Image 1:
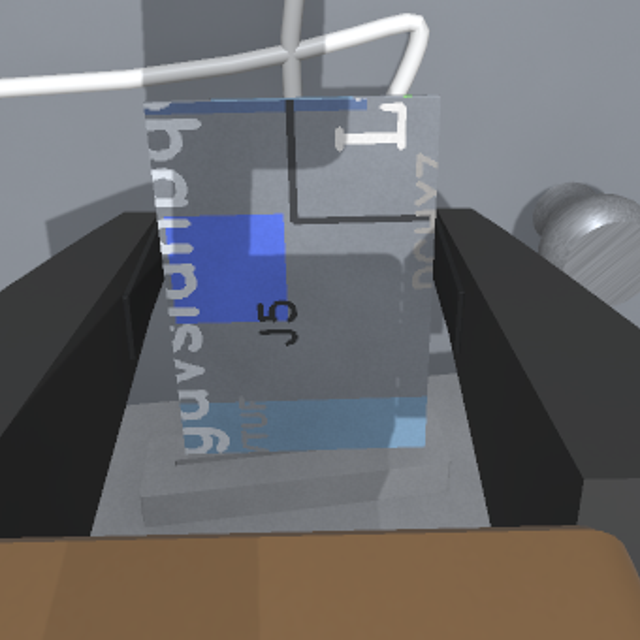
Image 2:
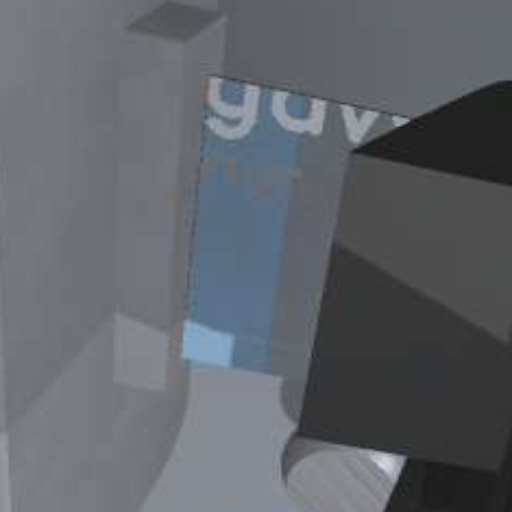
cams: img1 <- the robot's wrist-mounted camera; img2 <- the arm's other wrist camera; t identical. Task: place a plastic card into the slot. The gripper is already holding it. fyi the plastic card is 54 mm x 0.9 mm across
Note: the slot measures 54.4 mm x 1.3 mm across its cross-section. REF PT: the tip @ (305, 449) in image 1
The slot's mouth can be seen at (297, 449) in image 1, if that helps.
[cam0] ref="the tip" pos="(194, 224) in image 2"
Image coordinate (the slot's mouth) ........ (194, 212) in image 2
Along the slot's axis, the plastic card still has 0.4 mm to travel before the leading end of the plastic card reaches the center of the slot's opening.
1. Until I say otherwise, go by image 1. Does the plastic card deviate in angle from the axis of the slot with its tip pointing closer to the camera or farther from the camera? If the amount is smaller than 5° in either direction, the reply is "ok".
ok
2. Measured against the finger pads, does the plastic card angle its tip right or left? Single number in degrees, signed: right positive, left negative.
+1
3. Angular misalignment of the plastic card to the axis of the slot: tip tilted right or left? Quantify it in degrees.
1° right
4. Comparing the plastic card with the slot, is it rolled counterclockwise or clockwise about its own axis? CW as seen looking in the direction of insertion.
clockwise
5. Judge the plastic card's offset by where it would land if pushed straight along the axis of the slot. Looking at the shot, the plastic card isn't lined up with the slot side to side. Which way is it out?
Right
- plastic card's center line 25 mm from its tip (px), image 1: (302, 362)
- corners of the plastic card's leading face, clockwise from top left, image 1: (192, 451), (418, 443), (418, 447), (192, 454)
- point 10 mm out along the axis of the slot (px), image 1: (296, 415)
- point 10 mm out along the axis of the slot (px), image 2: (253, 225)
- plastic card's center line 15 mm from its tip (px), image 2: (283, 242)
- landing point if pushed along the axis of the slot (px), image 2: (192, 223)
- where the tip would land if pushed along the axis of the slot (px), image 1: (305, 450)
